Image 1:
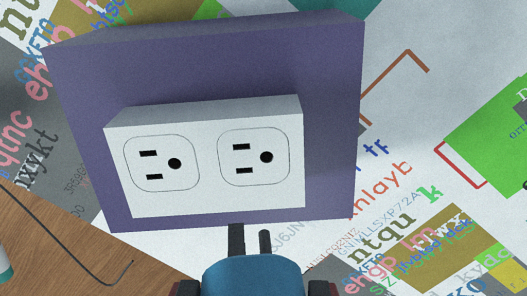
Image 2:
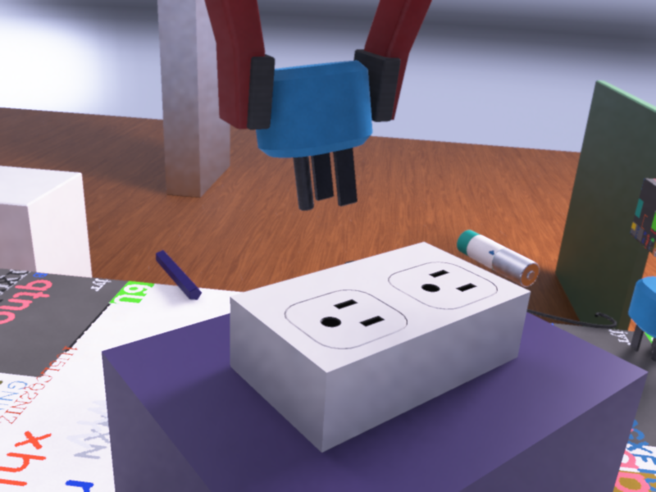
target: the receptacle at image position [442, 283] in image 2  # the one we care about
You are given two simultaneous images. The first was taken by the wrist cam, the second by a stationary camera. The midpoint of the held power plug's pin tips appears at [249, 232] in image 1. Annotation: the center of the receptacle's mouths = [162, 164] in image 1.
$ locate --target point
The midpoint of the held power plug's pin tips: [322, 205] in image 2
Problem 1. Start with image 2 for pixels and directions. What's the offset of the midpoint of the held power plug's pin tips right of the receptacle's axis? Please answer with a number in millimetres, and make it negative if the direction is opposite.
-41.2
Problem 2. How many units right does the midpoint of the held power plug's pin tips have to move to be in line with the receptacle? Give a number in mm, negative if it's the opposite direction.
+41.2
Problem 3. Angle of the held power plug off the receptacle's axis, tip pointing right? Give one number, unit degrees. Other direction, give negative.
+9.3
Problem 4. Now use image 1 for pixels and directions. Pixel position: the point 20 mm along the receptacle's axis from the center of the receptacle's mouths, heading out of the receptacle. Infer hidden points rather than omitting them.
[149, 189]
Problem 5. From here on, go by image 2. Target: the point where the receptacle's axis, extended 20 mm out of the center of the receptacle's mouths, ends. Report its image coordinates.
[449, 229]
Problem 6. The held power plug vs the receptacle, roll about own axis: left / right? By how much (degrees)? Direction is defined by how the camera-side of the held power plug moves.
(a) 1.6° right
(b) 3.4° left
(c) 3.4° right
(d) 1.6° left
b
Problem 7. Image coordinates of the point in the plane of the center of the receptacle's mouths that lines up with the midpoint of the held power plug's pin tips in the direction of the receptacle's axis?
[317, 291]
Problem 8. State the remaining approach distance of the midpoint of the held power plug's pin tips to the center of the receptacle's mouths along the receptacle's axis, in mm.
30.1 mm
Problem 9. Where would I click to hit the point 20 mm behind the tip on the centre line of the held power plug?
[315, 140]
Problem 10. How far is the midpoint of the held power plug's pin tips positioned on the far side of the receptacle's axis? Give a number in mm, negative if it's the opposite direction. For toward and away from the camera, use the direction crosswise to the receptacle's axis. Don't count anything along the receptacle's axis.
-15.6
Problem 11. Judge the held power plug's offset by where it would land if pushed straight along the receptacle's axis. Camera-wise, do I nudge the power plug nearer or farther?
farther
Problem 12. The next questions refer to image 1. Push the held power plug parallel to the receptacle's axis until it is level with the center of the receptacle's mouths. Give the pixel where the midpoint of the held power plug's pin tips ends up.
[251, 190]
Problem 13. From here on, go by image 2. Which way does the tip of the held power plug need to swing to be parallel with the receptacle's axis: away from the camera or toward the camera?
Away
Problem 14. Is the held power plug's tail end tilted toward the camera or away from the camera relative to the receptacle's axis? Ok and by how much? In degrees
4.6° away
